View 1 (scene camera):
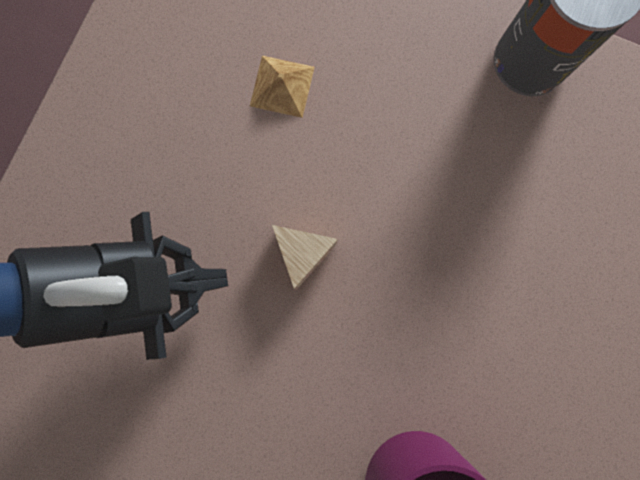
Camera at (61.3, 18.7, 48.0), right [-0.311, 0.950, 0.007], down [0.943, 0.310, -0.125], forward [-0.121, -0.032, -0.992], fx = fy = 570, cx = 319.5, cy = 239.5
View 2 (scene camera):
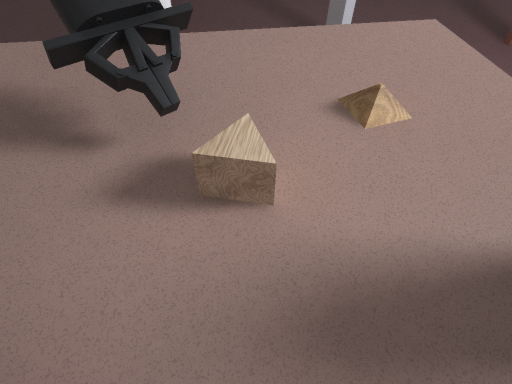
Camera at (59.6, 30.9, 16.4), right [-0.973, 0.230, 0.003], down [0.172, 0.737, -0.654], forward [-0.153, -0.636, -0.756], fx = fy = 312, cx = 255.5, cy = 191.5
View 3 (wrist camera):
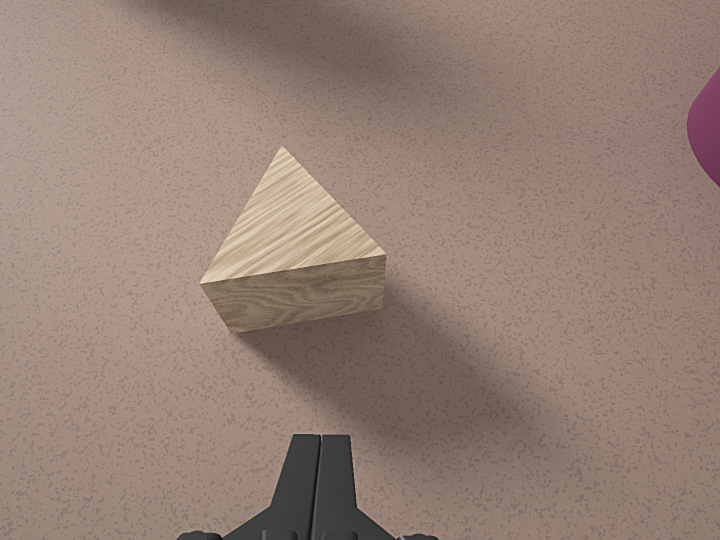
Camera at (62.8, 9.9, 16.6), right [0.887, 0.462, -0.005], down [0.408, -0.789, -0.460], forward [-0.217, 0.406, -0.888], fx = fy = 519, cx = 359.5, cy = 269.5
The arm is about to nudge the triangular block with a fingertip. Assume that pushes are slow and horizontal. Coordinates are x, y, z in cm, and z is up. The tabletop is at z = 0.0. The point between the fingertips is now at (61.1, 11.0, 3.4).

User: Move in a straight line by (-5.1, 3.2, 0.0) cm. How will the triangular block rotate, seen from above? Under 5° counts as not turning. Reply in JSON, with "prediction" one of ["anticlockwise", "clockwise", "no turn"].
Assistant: {"prediction": "clockwise"}

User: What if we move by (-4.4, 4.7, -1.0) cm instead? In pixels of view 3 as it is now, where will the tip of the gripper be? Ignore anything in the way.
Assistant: (276, 255)
